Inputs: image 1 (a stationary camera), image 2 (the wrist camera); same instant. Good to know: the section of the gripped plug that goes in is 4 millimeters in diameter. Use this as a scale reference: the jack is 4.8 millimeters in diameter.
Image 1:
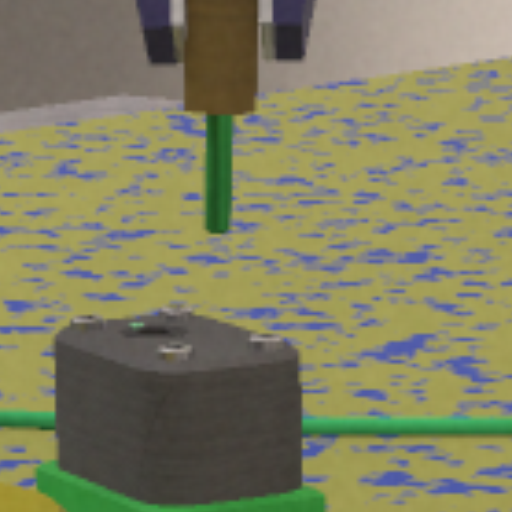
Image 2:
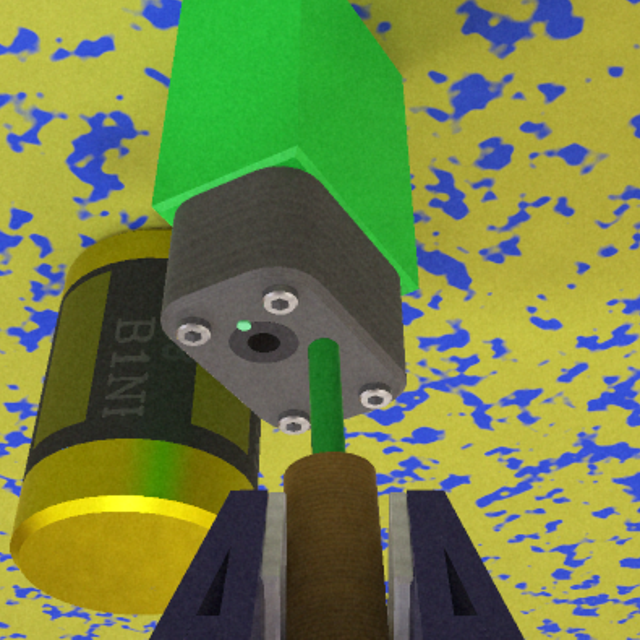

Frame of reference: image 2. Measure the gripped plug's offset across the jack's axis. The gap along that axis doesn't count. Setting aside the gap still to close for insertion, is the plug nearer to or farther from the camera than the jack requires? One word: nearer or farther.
nearer
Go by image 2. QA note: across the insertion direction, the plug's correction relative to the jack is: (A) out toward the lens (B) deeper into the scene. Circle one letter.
B
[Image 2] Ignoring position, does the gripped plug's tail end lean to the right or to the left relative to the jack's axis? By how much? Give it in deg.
2 deg right
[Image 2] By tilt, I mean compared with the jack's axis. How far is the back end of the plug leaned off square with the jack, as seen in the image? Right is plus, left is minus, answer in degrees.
2°
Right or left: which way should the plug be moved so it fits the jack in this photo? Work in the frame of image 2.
left
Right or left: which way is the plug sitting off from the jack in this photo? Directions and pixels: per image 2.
right
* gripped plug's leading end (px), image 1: [217, 232]
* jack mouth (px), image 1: [153, 331]
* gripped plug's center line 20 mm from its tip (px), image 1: [220, 96]
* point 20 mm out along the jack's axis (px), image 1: [151, 193]
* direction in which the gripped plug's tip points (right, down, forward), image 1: [-0.03, 0.99, 0.16]
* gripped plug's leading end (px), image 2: [323, 344]
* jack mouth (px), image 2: [263, 342]
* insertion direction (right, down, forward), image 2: [-0.01, -0.65, 0.76]
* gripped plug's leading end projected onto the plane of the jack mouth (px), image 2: [323, 270]
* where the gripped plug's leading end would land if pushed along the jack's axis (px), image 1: [218, 311]
